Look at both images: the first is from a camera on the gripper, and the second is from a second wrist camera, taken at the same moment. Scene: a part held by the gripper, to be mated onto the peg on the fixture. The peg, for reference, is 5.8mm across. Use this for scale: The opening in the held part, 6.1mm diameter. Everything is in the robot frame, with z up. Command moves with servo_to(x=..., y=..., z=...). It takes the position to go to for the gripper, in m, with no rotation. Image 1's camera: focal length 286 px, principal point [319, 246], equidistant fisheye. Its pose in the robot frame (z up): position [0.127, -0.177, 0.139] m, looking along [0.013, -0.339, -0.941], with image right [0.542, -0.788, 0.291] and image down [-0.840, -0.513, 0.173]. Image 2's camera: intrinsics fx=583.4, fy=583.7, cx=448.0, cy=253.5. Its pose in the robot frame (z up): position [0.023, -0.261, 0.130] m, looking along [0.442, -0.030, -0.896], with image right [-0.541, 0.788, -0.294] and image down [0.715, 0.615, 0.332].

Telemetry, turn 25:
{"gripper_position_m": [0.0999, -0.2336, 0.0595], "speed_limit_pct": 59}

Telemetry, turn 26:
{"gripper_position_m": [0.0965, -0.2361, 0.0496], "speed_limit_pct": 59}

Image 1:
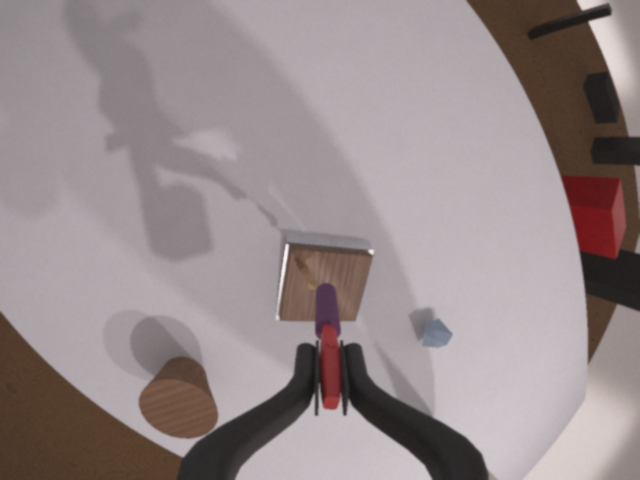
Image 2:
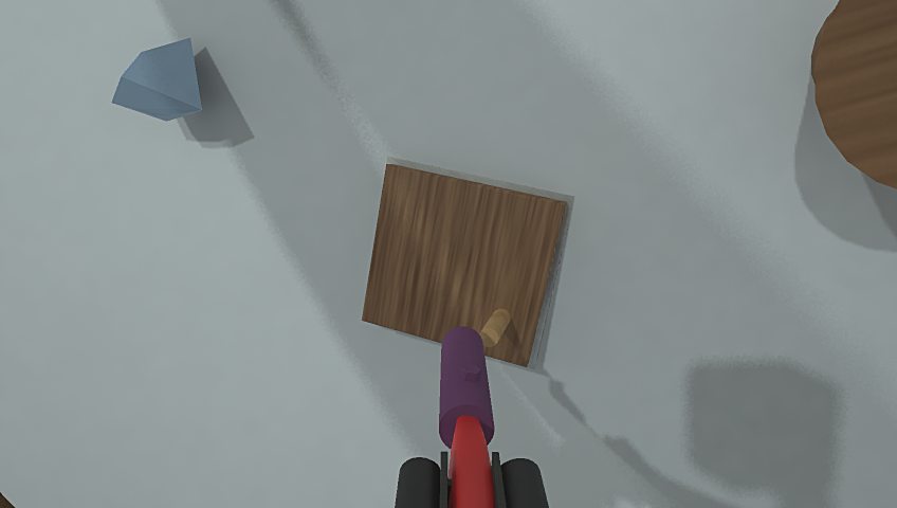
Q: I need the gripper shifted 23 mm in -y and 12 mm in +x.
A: servo_to(x=0.1085, y=-0.2591, z=0.0496)
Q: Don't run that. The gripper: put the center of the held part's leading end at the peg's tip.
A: servo_to(x=0.0948, y=-0.2309, z=0.0403)
